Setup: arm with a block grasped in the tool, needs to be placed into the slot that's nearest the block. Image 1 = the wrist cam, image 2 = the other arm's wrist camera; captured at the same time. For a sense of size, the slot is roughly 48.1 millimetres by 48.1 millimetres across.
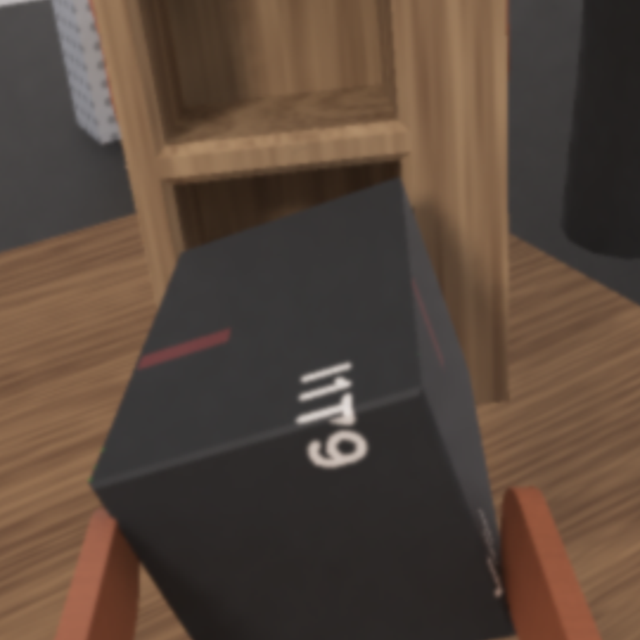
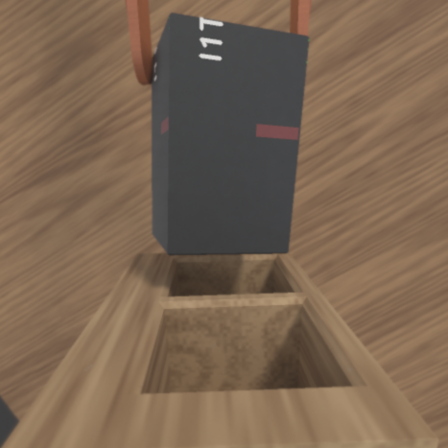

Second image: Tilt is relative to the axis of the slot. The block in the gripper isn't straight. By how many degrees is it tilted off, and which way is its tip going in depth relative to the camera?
4.0°, tip toward the camera
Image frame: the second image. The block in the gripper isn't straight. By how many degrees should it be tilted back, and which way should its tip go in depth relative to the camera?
4.0°, tip away from the camera
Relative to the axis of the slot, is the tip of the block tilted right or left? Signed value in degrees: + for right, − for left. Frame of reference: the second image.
-4.2
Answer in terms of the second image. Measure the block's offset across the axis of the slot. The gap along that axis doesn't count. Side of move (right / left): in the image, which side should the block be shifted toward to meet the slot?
Right
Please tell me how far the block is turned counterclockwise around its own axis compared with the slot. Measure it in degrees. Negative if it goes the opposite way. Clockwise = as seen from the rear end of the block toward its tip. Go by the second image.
15.0
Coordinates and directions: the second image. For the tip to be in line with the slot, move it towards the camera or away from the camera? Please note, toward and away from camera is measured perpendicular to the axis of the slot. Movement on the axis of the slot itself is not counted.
Towards
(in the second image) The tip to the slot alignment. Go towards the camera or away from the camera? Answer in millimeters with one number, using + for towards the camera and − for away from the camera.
2.3
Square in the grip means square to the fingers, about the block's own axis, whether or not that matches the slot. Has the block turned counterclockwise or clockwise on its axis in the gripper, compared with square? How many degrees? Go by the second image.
Counterclockwise, 19.0°
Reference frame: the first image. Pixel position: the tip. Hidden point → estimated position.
(329, 312)
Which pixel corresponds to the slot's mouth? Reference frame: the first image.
(299, 281)
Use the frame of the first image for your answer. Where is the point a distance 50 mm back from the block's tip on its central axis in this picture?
(320, 460)
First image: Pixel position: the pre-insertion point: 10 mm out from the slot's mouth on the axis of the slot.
(299, 300)
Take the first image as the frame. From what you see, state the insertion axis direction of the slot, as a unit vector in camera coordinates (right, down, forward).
[-0.03, -0.47, 0.88]
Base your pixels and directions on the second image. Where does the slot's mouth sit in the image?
(228, 272)
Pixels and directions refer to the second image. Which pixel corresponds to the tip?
(213, 243)
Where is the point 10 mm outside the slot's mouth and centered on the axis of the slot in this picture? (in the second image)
(227, 249)
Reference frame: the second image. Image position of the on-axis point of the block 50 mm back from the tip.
(218, 116)
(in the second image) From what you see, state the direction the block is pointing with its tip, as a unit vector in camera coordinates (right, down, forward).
[-0.04, 0.96, 0.26]
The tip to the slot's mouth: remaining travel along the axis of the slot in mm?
12.2 mm
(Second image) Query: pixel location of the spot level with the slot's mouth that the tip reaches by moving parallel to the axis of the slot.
(214, 271)
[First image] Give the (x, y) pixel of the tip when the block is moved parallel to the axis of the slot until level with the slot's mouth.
(327, 289)
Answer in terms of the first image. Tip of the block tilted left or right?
Right
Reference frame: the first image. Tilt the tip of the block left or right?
Left
